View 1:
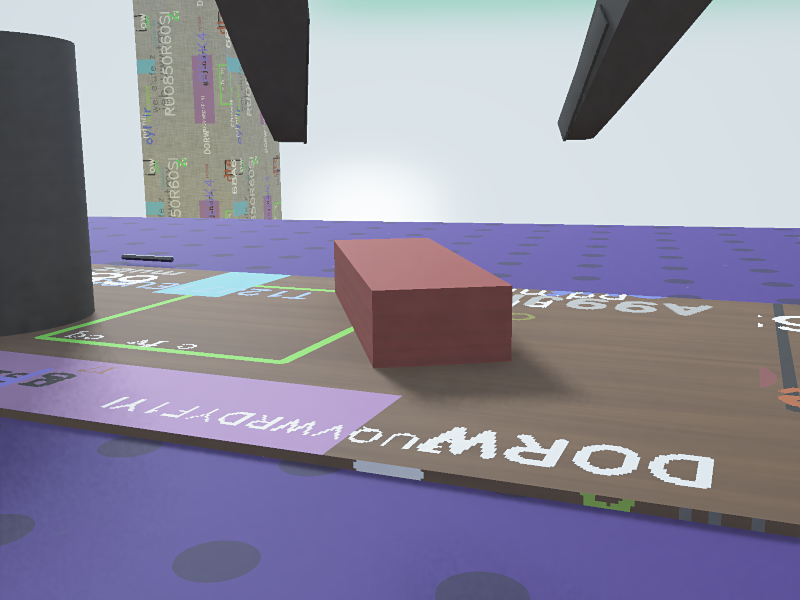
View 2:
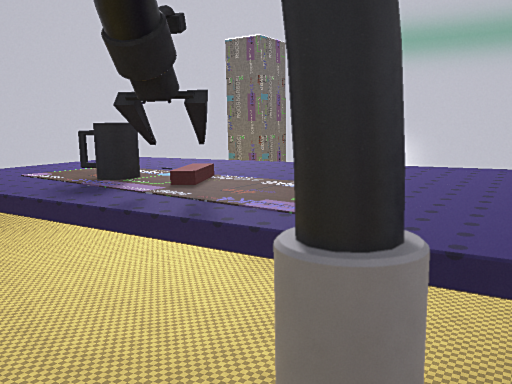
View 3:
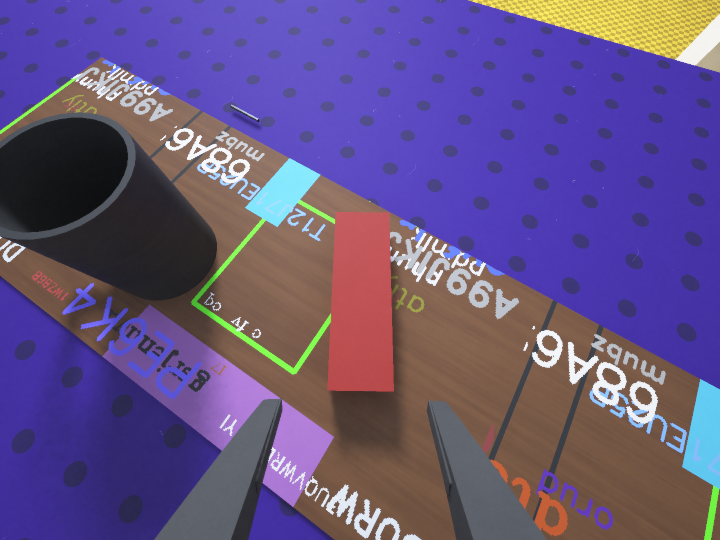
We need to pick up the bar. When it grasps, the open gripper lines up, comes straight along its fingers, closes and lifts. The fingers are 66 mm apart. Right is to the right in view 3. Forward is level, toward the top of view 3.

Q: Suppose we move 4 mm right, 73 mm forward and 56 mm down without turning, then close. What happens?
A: It's held firmly, and lifts cleanly.

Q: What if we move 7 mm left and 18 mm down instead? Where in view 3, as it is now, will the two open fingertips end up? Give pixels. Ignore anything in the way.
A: (277, 402) and (406, 404)

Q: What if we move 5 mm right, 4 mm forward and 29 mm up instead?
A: (278, 393) and (456, 395)

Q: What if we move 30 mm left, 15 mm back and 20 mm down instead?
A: (228, 435) and (361, 436)

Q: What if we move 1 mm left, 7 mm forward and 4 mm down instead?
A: (283, 388) and (422, 389)

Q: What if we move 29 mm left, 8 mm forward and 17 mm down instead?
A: (234, 385) and (363, 386)

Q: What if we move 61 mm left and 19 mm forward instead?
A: (156, 361) and (296, 362)

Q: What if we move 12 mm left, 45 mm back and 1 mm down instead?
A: (243, 524) and (406, 526)

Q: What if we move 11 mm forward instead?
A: (284, 377) and (425, 379)
